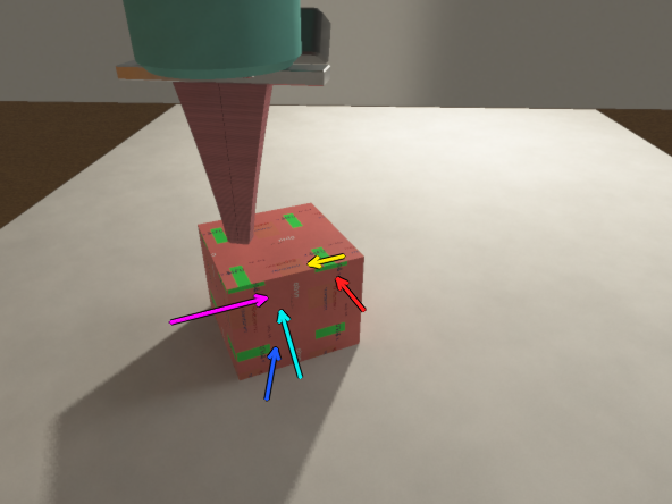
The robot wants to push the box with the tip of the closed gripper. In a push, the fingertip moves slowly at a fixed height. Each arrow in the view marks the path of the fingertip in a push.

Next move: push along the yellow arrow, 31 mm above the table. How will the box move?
It slides, and turns counterclockwise by about 15° (seen from above).

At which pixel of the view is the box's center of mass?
[278, 284]

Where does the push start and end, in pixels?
From [343, 256] to [309, 264]
